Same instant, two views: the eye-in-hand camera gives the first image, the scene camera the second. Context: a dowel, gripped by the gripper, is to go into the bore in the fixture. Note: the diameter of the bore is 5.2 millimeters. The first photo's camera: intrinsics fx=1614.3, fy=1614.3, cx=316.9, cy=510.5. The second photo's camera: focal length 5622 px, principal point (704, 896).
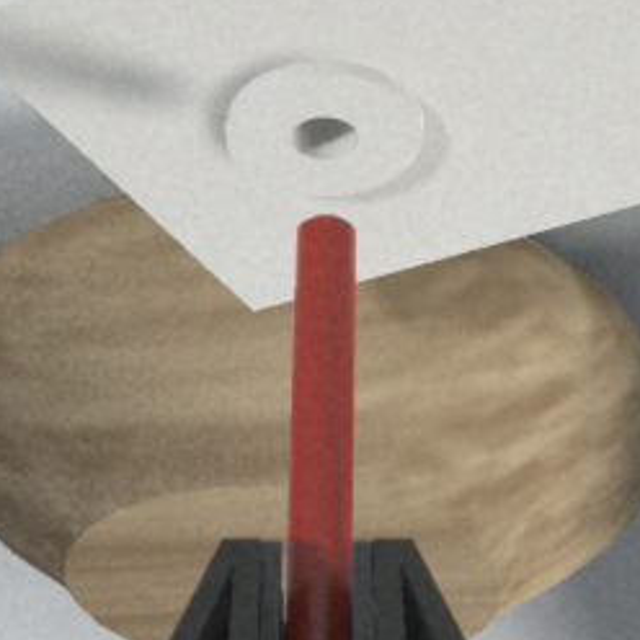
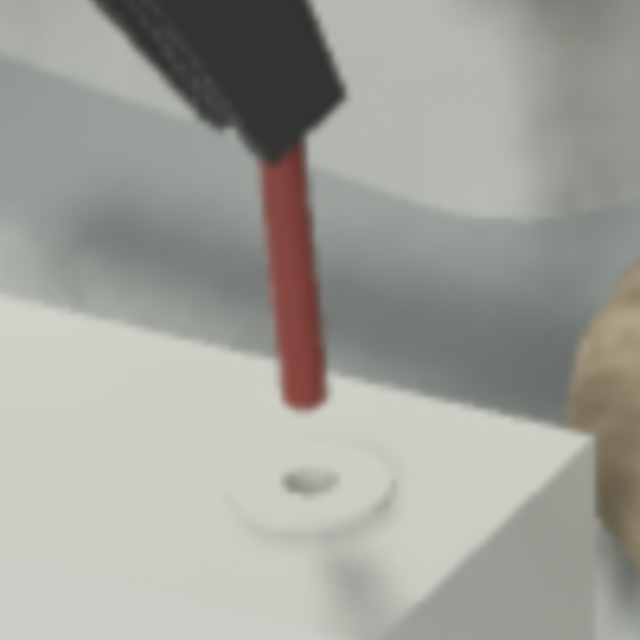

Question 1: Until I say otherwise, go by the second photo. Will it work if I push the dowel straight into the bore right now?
No. Swing the dowel's tail end 3° to the right and 2° further from the camera, pivoting on its leading end. Then guide it straight in.
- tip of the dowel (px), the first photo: (326, 226)
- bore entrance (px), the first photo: (324, 138)
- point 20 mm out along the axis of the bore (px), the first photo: (323, 369)
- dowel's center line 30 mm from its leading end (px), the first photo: (319, 595)
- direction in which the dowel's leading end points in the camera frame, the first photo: [0.02, -0.89, 0.46]
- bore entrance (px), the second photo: (309, 481)
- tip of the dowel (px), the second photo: (305, 403)
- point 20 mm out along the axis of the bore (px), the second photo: (301, 284)
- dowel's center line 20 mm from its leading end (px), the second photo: (287, 209)
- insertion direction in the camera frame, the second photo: [0.00, 0.84, 0.55]
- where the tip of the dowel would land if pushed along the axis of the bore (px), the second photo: (308, 480)
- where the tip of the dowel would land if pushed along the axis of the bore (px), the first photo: (326, 138)
